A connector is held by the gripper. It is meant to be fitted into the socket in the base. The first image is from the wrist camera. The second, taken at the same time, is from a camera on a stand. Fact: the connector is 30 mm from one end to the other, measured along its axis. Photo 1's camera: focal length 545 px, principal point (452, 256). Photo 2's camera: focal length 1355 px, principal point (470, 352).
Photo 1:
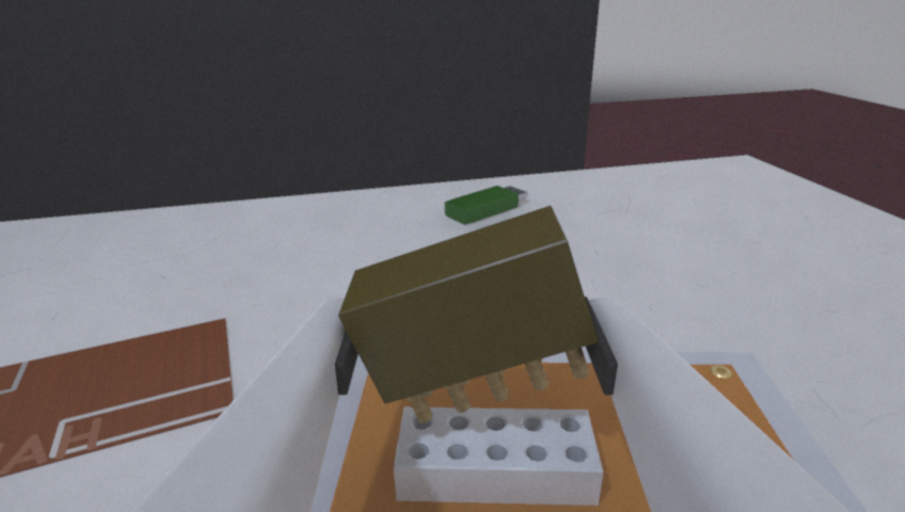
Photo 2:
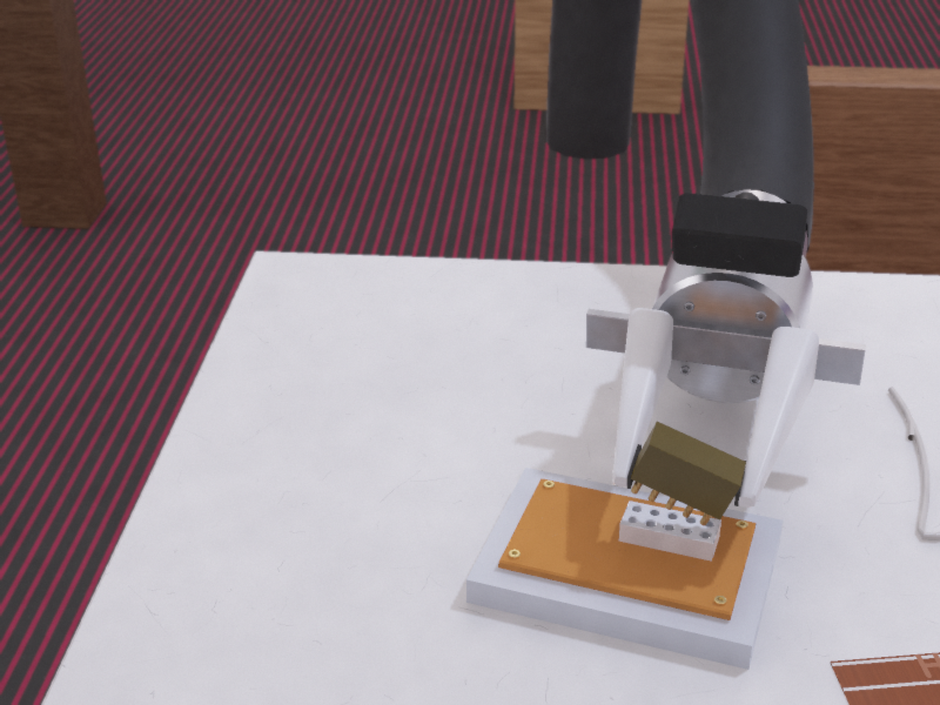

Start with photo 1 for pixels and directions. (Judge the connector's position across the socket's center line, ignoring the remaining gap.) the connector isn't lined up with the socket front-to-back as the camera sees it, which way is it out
back, away from the camera

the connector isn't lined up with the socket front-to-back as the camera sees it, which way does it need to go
forward, toward the camera

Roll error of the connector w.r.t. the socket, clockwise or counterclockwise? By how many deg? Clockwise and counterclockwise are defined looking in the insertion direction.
counterclockwise, 2 degrees

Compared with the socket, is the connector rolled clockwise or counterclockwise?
counterclockwise

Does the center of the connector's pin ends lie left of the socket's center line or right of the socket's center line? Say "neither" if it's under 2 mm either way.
neither

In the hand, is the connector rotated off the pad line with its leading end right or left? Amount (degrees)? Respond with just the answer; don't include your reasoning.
right, 20 degrees

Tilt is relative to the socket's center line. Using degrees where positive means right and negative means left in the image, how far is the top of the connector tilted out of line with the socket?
-19°

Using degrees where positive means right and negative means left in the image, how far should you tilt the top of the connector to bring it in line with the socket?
19°

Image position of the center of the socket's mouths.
(496, 435)

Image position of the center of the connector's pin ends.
(500, 383)

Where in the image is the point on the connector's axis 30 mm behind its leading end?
(449, 257)

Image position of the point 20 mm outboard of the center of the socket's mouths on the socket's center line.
(498, 359)

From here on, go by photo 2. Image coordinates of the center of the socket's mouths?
(670, 521)

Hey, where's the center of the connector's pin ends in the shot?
(670, 501)

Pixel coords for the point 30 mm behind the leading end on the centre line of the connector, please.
(698, 453)

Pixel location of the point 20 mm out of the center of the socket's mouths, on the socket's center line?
(674, 484)

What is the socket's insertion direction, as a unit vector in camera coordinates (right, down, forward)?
[0.01, 0.85, 0.53]

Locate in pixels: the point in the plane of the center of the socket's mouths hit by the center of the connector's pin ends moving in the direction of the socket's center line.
(668, 523)

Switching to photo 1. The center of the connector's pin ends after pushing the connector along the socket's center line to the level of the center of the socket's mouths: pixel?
(499, 428)
